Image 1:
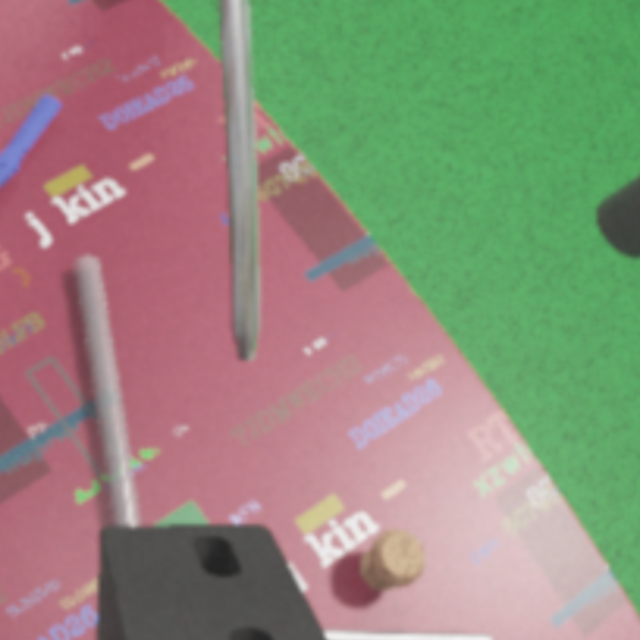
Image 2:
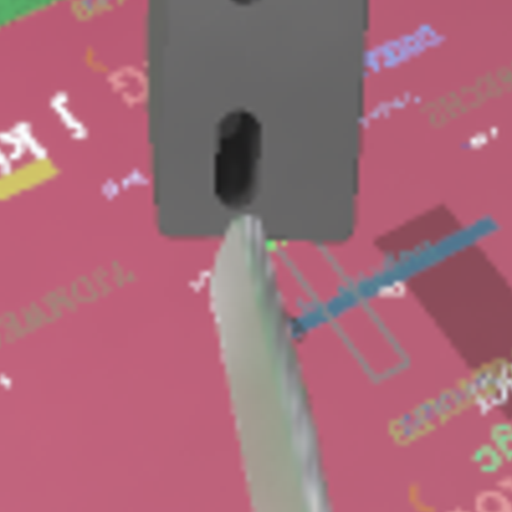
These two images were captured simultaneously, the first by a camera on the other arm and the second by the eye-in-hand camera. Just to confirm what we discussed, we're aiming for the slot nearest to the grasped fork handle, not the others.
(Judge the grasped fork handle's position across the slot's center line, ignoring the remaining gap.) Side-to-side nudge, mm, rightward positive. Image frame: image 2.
2.9 mm
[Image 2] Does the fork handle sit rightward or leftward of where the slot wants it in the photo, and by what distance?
Leftward, 2.9 mm
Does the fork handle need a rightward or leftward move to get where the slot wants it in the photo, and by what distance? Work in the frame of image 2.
Rightward, 2.9 mm
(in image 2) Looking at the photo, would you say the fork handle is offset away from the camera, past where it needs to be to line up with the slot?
Yes
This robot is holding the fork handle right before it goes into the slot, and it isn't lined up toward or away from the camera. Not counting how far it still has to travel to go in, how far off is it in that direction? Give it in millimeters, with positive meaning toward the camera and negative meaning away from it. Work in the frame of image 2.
-1.0 mm
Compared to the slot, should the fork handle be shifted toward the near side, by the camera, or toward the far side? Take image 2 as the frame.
Toward the near side, 1.0 mm.
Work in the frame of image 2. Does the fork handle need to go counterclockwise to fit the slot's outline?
Yes
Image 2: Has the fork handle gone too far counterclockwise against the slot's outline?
No
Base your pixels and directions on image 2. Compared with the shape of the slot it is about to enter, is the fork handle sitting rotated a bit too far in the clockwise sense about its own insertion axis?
Yes
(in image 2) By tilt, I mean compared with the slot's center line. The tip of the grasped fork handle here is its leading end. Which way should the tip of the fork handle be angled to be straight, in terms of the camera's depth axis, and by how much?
Away from the camera, 7.7°
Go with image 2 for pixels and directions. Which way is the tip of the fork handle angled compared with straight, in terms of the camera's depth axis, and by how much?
Toward the camera, 7.7°
